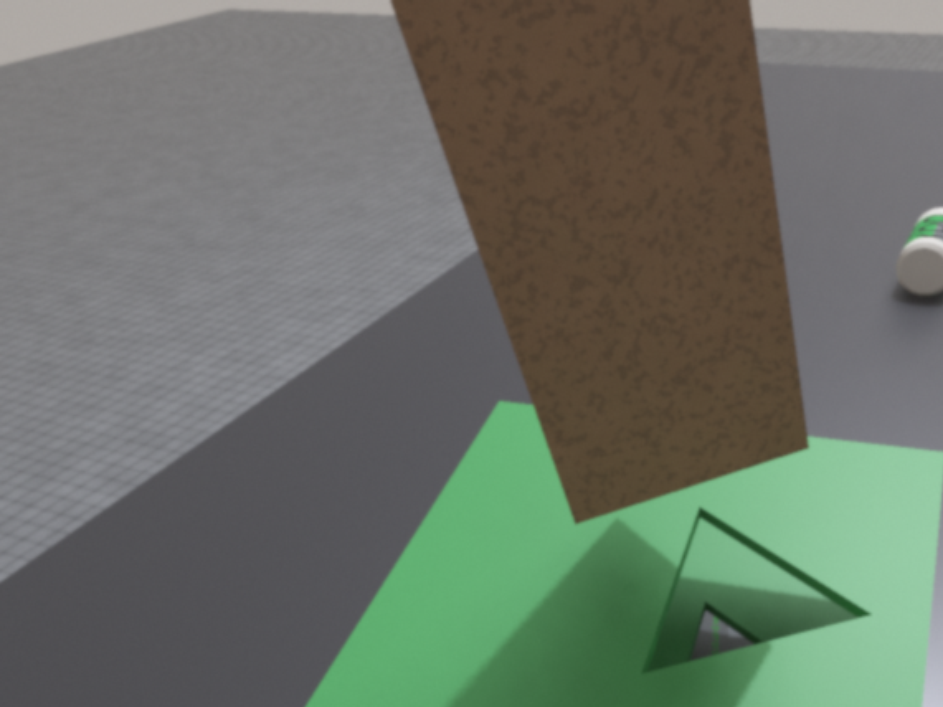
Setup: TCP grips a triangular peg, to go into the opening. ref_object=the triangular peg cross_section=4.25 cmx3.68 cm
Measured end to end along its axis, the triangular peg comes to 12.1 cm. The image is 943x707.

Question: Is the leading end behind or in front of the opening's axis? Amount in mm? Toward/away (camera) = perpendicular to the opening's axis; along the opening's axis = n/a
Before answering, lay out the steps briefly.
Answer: Leading end at (674, 446), opening at (737, 593)
Gap along the axis ≈ 23.8 mm
Pushed straight in, it lands at (682, 538)
Its miss has a component of 57.5 px away from the viewer
Scale that way ≈ 3.81 px/mm
Offset = 57.5 / 3.81 = 15.1 mm
Final answer: 15.1 mm behind
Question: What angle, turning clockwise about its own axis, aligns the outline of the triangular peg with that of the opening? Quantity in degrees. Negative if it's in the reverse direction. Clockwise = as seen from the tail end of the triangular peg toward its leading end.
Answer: 0
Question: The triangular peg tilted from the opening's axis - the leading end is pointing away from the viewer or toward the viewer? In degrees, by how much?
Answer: 2 deg toward
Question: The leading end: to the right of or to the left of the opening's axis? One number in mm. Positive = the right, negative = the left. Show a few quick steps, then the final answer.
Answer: Leading end at (674, 446), opening at (737, 593)
Gap along the axis ≈ 23.8 mm
Pushed straight in, it lands at (682, 538)
Its miss has a component of 51.8 px to the left
Scale that way ≈ 5.21 px/mm
Offset = 51.8 / 5.21 = 9.9 mm
Final answer: -9.9
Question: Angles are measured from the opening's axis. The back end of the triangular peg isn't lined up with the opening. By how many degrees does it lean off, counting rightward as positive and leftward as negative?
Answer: -7°
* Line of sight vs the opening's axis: 41 deg
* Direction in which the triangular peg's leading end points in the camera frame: [0.20, 0.75, 0.64]
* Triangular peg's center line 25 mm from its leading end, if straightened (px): (665, 329)
